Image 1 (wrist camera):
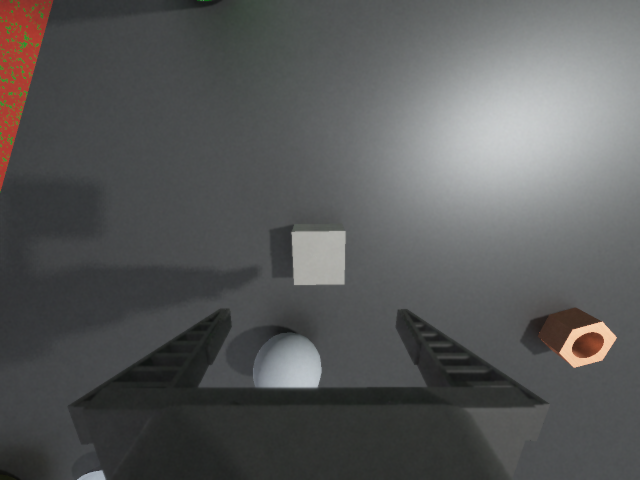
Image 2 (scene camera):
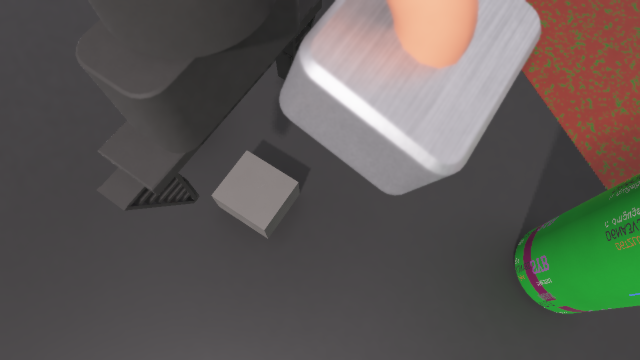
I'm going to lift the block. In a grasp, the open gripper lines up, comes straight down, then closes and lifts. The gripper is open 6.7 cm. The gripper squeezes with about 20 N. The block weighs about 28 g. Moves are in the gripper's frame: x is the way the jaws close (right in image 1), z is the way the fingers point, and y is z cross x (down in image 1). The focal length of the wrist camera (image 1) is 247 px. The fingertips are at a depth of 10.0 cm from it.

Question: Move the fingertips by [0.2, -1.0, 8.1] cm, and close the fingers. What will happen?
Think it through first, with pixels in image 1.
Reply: Open fingertips: [271, 238] and [365, 239]
Their height above the table: 1.2 cm
Way in: clear.
The fingers overlap it by 1.0 cm from their tips.
Width at the pads: 3.5 cm
Once gripped, the pads press on it head-on.
Weight: about 28 g
Center of mass: [318, 253], 1.1 cm horizontally from the middle of where it's gripped
The pads can hold that.
Answer: It's held firmly, and lifts cleanly.
